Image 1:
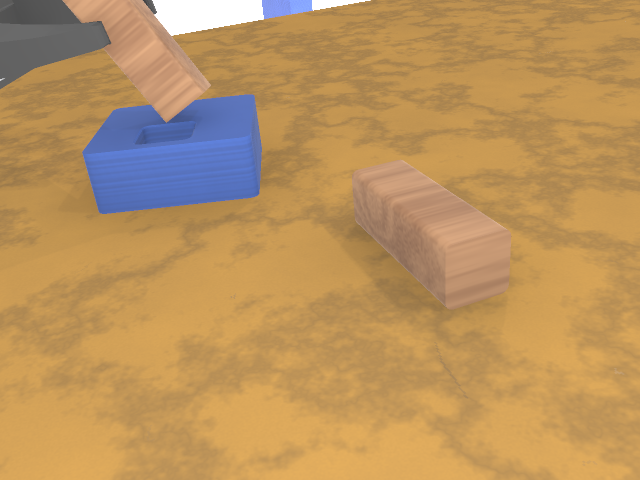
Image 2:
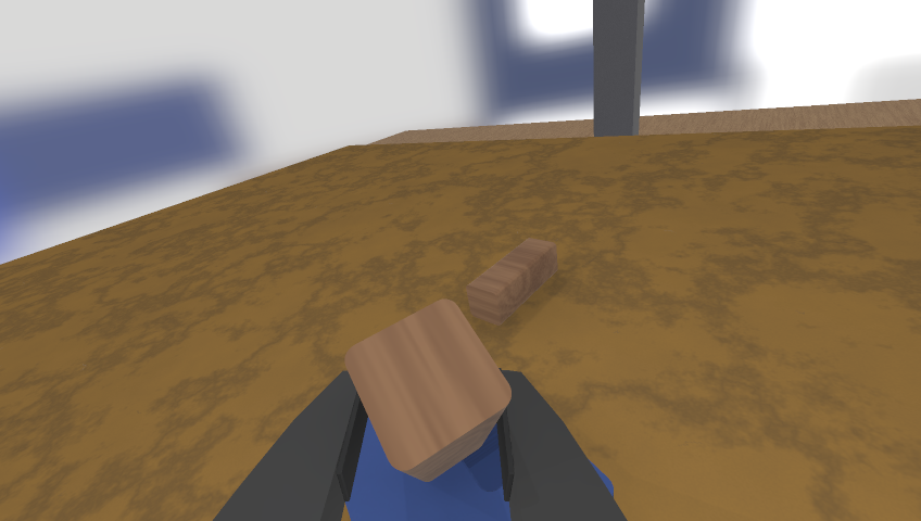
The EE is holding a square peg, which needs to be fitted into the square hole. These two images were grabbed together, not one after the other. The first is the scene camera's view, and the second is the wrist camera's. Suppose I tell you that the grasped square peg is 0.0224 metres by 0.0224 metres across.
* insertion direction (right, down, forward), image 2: [0.17, 0.87, 0.46]
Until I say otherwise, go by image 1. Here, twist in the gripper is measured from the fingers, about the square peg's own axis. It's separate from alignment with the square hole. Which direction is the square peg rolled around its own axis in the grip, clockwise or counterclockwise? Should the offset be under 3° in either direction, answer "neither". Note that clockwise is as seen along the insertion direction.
counterclockwise
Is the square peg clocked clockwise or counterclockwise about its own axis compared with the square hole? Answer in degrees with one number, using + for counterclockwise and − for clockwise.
-2
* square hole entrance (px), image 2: [496, 441]
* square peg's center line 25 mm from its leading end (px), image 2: [435, 416]
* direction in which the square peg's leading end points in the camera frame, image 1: [0.60, 0.74, 0.29]
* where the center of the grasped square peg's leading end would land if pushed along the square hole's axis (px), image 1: [192, 119]
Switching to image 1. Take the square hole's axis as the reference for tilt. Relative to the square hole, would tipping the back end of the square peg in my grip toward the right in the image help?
Yes
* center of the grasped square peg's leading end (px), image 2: [438, 430]
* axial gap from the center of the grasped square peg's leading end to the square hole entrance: 7.4 mm
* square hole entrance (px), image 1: [165, 132]
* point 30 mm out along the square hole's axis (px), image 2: [483, 373]
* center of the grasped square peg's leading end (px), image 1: [189, 103]
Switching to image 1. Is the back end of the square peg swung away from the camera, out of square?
Yes
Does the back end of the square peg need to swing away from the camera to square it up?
No
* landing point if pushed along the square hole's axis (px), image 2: [442, 445]
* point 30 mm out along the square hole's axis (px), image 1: [151, 63]
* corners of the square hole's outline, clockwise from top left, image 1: [143, 126], [196, 120], [189, 138], [132, 144]
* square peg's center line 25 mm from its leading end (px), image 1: [151, 58]
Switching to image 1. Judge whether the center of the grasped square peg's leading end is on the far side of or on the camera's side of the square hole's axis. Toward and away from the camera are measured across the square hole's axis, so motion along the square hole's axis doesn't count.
far side
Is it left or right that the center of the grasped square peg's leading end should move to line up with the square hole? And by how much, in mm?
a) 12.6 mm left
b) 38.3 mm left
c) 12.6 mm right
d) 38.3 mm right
a
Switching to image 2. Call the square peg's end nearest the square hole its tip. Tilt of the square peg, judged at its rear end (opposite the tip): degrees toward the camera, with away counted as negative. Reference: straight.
32°
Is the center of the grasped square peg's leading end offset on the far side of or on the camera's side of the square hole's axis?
far side
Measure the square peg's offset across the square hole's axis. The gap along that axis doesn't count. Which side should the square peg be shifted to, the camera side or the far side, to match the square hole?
The camera side, 4.2 mm.
